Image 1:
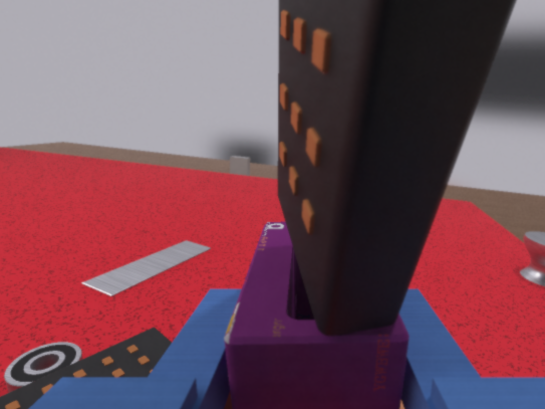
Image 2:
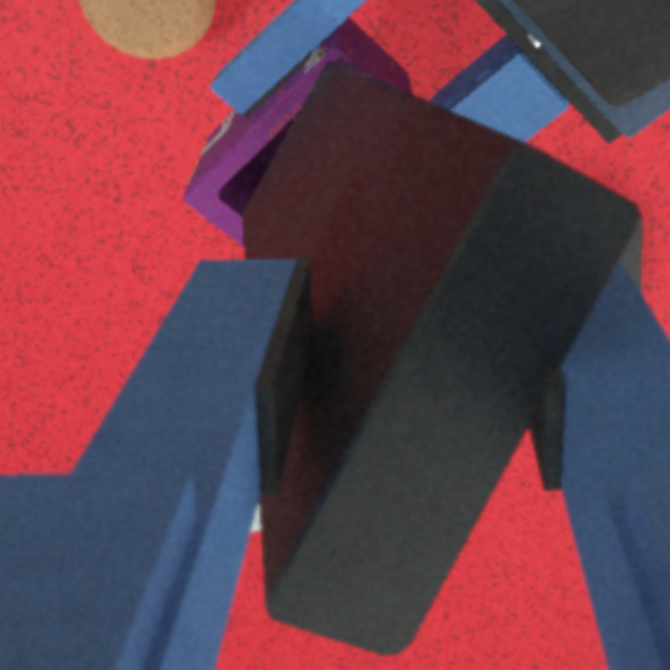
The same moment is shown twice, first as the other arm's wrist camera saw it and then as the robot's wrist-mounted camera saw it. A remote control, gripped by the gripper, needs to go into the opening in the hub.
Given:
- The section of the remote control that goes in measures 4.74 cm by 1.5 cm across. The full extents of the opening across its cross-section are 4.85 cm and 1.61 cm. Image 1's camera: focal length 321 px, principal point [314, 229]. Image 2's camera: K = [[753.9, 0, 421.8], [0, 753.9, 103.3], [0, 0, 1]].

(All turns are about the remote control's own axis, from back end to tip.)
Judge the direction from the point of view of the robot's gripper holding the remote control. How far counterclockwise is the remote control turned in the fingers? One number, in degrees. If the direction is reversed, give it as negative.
-29.9

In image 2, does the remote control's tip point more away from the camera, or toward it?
away

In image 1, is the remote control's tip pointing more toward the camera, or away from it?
away

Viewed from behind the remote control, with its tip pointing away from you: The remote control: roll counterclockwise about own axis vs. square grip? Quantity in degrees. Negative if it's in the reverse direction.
-29.9

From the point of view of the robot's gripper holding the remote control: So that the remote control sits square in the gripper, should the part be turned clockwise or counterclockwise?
counterclockwise
